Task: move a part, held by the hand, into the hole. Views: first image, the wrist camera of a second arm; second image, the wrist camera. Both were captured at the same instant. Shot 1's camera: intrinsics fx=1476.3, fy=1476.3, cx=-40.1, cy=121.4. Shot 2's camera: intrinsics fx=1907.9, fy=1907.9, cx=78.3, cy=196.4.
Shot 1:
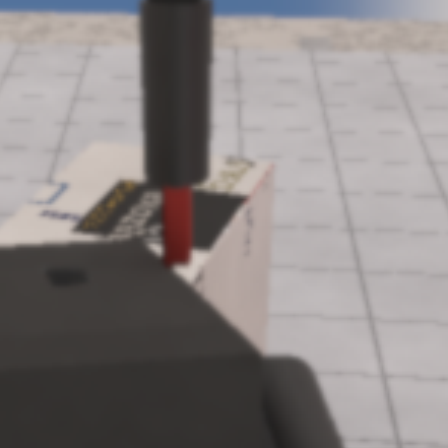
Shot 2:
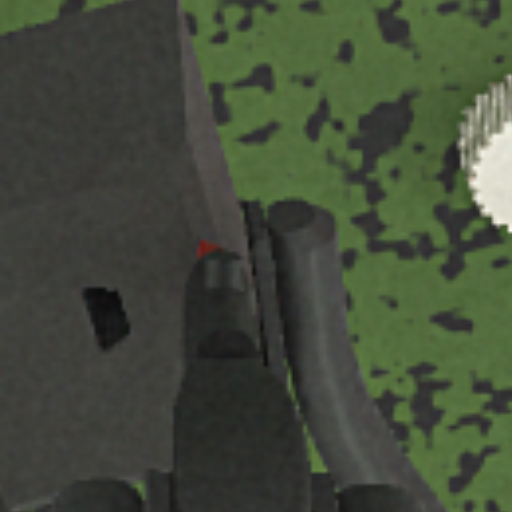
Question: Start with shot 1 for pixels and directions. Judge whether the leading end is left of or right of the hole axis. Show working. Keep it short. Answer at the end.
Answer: Leading end at (177, 261), hole at (67, 275)
Gap along the axis ≈ 0.2 mm
Pushed straight in, it lands at (177, 262)
Its miss has a component of 110.1 px right
Scale that way ≈ 10.18 px/mm
Offset = 110.1 / 10.18 = 10.8 mm
Answer: Right

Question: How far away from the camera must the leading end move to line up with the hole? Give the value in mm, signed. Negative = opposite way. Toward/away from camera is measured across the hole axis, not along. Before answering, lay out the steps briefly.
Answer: Shot 1: leading end at (177, 261), hole at (67, 275)
Shot 2: leading end at (213, 267), hole at (107, 316)
Let g be the gap along the axis, d the offset away from shot 1's camera, and s the offset to the right in shot 1
s ≈ 10.8 mm
In shot 1 it looks 1.3 mm out along the axis: 0.97 g + 0.25 d - 0.01 s = 1.3
In shot 2 it looks -5.2 mm out along the axis: 0.45 g - 0.89 d - 0.07 s = -5.2
Solving: g = 0.1 mm, d = 5.1 mm
Answer: -5.1

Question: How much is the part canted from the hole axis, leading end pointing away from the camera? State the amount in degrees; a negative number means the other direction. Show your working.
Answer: If it were straight, the part would be seen about 76° from end-on
It's seen about 76° from end-on
Its back end leans 76 - 76 = 0°
Answer: 0

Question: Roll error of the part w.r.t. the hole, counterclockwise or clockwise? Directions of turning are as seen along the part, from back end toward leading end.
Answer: Clockwise

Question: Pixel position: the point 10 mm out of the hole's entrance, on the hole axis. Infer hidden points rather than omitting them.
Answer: (65, 174)

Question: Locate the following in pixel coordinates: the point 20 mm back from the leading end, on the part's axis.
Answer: (176, 62)

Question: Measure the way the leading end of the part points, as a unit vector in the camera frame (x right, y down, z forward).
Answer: [0.03, 0.99, 0.15]

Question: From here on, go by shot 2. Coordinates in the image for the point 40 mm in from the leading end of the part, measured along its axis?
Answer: (233, 481)

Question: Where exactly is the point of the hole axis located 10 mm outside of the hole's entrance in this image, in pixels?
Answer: (106, 364)

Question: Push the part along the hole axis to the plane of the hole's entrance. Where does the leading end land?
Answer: (213, 266)
